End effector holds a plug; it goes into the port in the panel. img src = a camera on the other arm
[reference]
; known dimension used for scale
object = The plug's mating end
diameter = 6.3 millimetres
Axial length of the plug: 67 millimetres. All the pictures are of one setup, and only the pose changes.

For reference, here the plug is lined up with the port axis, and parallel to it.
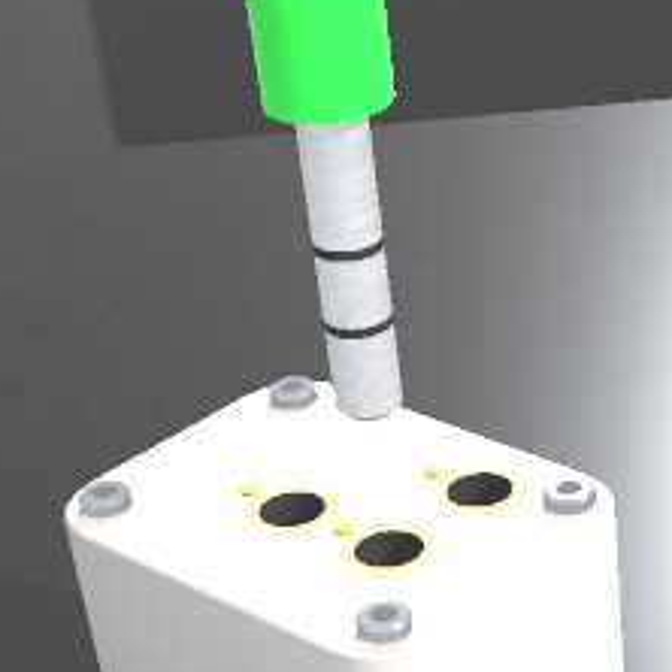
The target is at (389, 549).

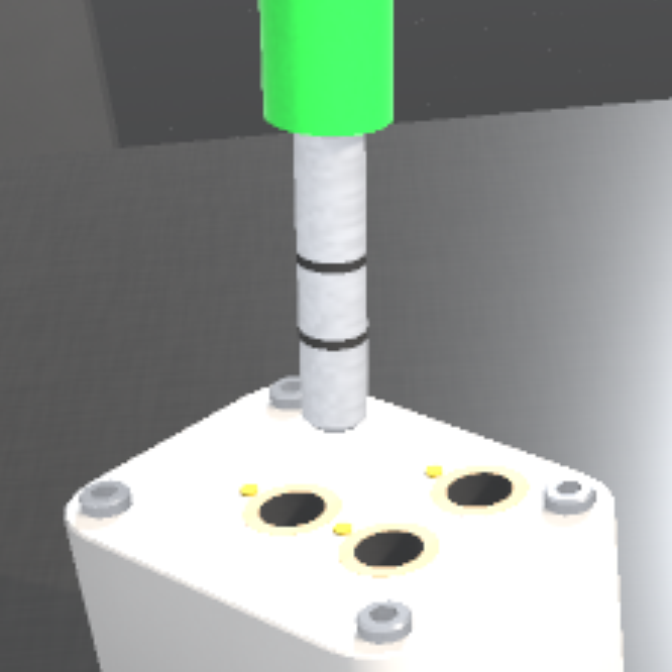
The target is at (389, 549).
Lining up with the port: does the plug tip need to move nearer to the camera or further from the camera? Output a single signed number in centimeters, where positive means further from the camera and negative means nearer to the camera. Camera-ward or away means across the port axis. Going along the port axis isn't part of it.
-0.2

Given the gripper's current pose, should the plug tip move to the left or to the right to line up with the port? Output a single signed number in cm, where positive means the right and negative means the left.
0.4

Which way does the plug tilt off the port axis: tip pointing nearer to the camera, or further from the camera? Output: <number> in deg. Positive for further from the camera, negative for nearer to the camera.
-0.9

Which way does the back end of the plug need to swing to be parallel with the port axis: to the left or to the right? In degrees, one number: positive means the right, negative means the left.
-6.5

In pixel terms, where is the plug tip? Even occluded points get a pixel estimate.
(334, 422)

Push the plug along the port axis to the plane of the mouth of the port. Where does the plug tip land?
(352, 542)

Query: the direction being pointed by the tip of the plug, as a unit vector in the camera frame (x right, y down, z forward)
[-0.05, 0.81, 0.58]

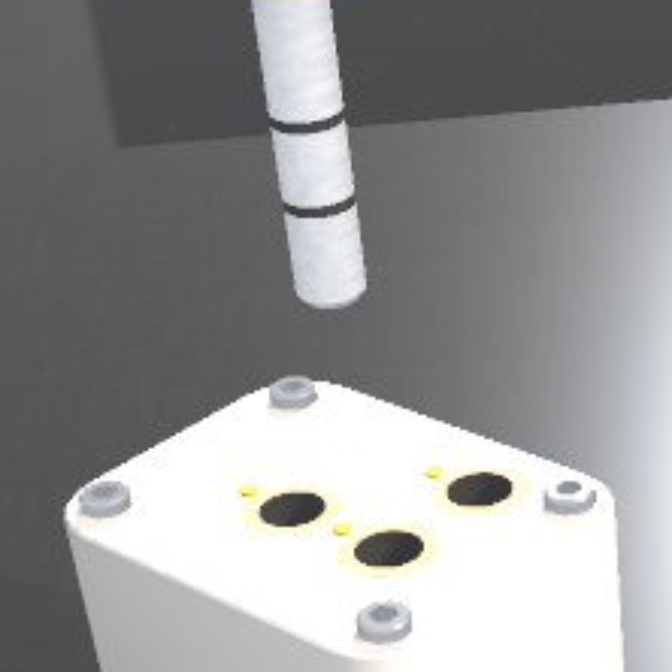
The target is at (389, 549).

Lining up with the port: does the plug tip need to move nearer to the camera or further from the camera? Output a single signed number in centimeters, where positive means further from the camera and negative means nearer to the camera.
0.1

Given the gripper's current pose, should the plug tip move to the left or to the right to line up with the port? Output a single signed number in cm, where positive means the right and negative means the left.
0.2

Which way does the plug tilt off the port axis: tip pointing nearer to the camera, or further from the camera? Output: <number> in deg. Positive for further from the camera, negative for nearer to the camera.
0.0

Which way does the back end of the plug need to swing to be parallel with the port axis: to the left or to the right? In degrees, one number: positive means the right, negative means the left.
0.0

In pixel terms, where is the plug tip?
(332, 298)

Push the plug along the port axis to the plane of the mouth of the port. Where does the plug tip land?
(369, 559)

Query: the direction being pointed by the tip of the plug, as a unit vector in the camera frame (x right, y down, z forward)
[0.06, 0.79, 0.61]

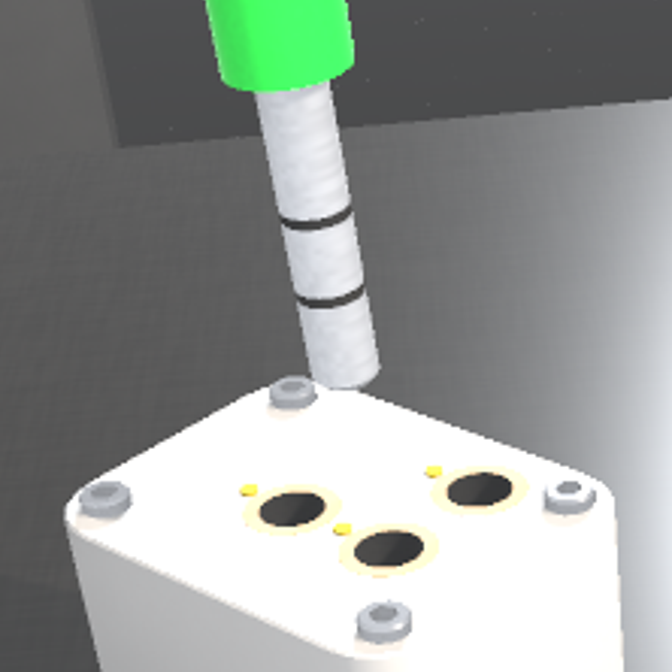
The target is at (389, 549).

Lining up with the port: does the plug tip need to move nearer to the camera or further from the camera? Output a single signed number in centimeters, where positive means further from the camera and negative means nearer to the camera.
0.1

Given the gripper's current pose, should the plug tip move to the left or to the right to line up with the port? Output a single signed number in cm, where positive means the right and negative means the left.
0.2

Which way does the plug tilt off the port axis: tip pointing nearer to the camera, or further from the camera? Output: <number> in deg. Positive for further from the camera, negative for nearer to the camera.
0.9

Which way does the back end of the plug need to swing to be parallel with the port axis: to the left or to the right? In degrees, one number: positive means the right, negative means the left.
2.4

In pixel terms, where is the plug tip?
(347, 380)

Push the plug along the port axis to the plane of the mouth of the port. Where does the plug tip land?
(371, 555)

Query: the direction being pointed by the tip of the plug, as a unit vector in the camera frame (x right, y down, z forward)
[0.10, 0.77, 0.62]

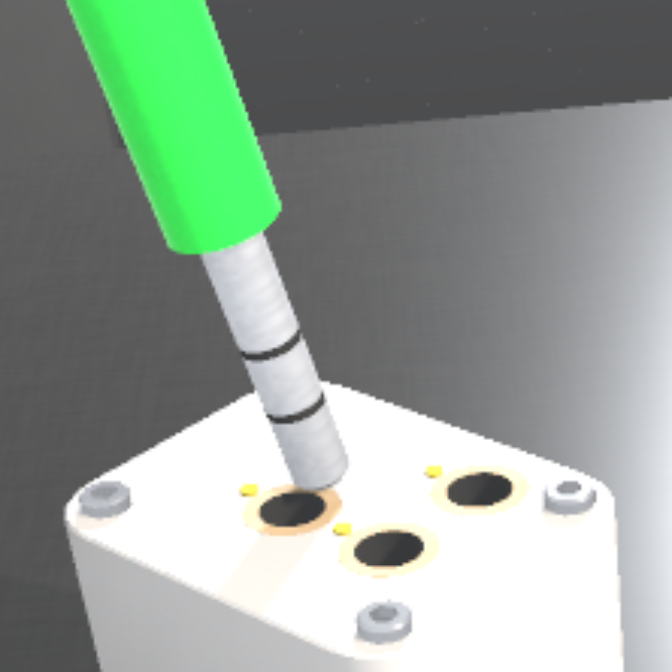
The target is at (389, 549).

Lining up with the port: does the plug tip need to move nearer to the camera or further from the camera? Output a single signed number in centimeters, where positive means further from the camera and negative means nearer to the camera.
-1.5

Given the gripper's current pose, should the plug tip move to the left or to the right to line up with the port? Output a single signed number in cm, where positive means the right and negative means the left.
0.5

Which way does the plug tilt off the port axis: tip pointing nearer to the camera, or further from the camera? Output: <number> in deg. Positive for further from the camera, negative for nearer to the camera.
2.0

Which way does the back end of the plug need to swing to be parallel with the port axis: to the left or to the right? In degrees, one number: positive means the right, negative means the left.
11.1

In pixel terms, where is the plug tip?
(324, 477)

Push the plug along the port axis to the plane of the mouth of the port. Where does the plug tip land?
(325, 483)

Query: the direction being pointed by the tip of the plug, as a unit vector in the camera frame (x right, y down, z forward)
[0.24, 0.73, 0.64]

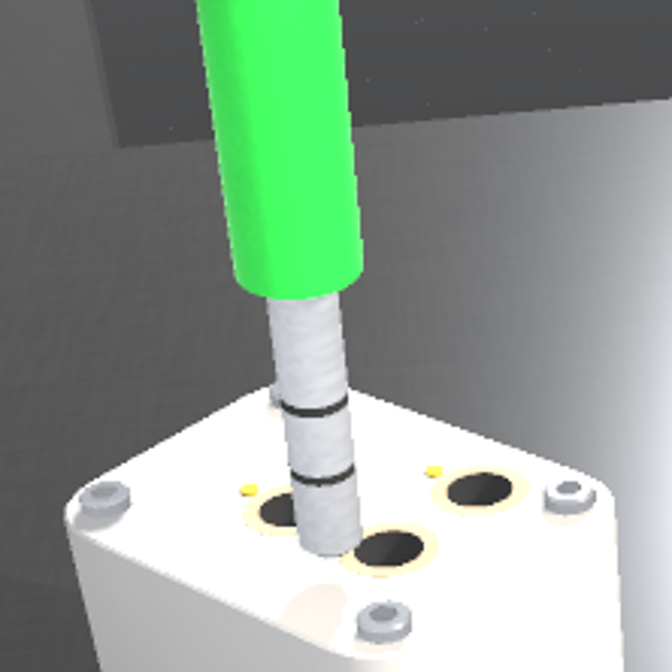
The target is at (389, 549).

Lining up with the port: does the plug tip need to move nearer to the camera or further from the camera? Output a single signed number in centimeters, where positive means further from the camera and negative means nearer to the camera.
0.2

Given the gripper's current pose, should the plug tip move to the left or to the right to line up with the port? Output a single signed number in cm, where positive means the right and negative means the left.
0.6

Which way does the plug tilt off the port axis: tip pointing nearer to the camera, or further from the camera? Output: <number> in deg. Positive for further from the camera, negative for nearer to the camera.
4.0

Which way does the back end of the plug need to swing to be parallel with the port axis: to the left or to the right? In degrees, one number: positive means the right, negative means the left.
-1.7

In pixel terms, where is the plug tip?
(331, 544)

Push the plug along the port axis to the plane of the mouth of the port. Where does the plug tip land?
(335, 565)

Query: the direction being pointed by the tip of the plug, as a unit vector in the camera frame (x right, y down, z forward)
[0.02, 0.75, 0.66]

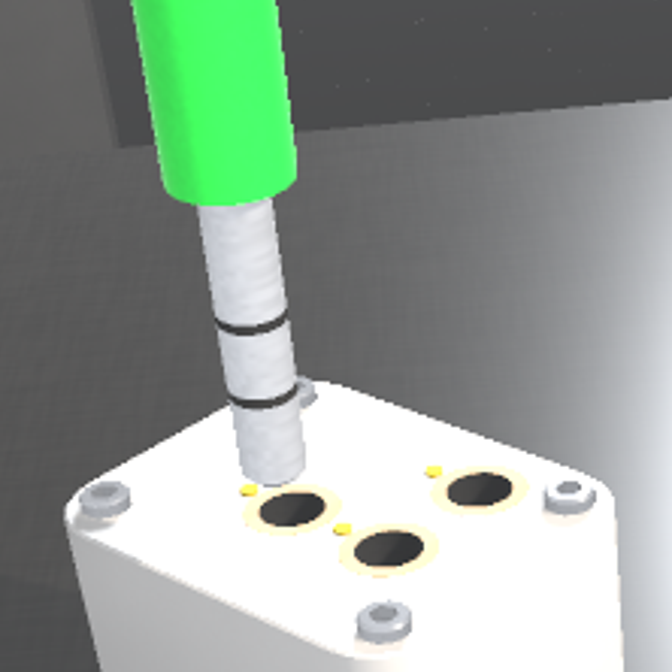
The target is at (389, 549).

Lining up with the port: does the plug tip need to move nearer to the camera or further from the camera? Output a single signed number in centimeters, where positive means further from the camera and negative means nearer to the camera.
0.3

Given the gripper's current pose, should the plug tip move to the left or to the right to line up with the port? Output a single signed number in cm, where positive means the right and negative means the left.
1.0

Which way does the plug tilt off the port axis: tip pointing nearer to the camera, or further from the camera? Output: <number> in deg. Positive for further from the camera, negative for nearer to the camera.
2.9

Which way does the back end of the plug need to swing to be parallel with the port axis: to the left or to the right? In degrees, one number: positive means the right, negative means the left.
-0.9

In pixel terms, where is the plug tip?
(275, 474)

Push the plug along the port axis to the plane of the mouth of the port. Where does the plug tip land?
(293, 578)

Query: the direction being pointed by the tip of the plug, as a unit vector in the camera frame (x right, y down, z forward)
[0.03, 0.76, 0.65]
